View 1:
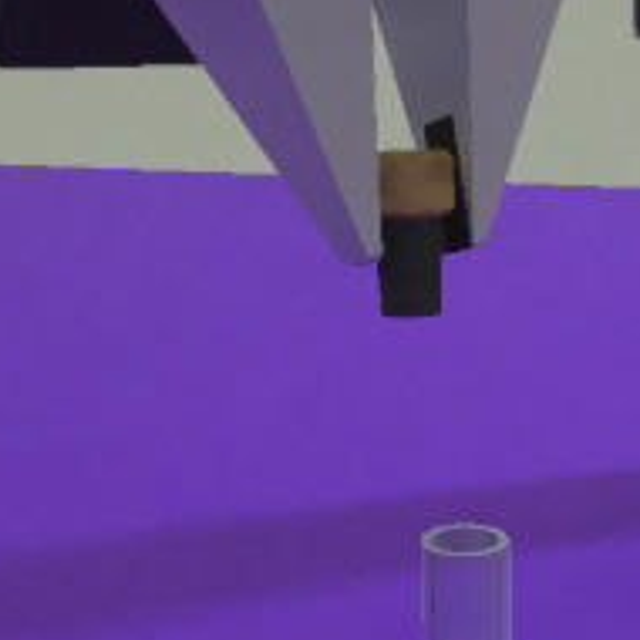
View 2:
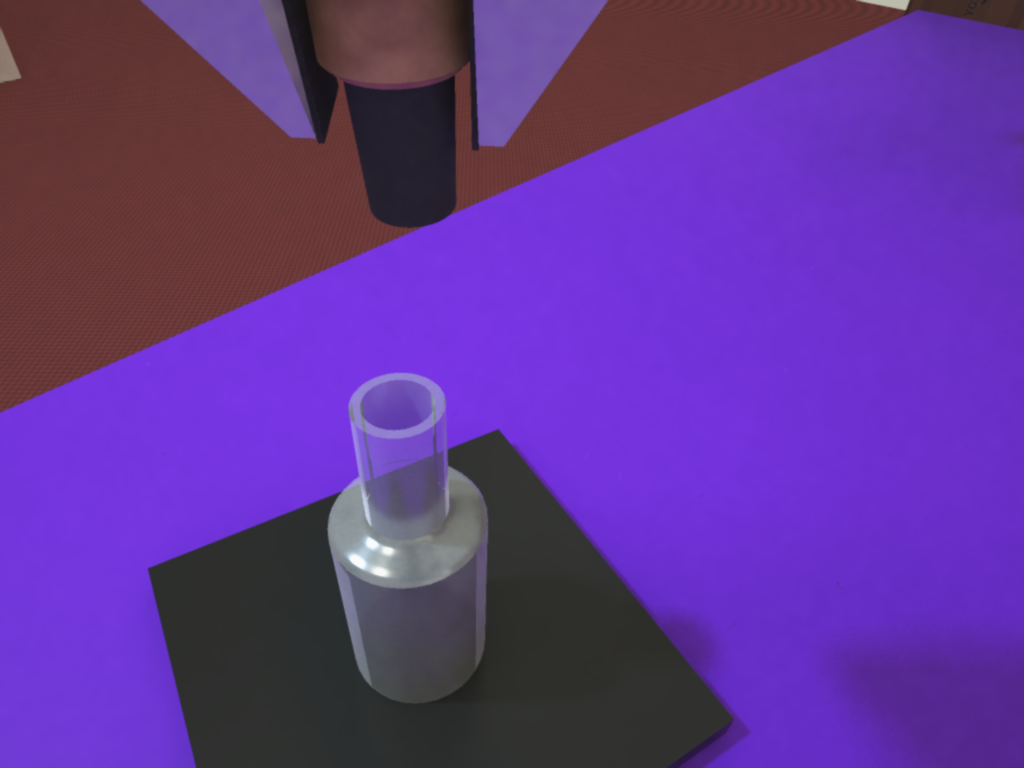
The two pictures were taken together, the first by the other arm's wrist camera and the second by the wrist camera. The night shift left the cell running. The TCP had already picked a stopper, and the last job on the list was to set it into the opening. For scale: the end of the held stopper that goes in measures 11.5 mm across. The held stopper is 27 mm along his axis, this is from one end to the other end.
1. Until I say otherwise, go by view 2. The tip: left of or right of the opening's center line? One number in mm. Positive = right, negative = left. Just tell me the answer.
4.4
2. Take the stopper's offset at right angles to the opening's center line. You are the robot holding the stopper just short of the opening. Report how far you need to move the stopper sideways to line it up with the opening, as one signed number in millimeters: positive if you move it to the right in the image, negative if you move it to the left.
-4.4 mm
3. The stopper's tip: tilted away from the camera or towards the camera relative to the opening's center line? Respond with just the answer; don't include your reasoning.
Away
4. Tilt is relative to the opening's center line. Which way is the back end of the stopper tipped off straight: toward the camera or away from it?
The back end is tipped toward the camera.
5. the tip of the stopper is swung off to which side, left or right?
right
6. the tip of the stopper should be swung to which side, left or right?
left
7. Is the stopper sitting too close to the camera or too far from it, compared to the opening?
Too close
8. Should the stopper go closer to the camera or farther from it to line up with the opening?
Farther
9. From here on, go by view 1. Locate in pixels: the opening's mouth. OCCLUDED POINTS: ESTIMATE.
(465, 539)
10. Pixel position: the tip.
(411, 313)
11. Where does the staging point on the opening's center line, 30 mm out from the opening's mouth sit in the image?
(463, 378)
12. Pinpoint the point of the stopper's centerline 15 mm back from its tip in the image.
(407, 224)
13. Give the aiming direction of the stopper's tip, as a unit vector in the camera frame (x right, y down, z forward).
[0.03, 0.95, 0.32]
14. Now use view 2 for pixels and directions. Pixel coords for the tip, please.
(413, 203)
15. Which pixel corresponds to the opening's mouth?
(397, 404)
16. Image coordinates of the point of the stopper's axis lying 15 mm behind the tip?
(399, 78)
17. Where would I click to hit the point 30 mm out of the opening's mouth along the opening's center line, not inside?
(382, 246)
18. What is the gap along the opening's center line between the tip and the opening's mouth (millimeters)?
40.5
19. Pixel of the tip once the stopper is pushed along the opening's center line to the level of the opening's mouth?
(427, 437)
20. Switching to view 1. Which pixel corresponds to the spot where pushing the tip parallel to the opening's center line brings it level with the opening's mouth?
(416, 533)
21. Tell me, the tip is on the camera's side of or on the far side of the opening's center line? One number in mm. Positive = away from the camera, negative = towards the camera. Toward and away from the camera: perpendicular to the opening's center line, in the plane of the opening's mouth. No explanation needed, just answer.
3.8
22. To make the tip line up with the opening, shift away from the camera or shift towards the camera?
Towards
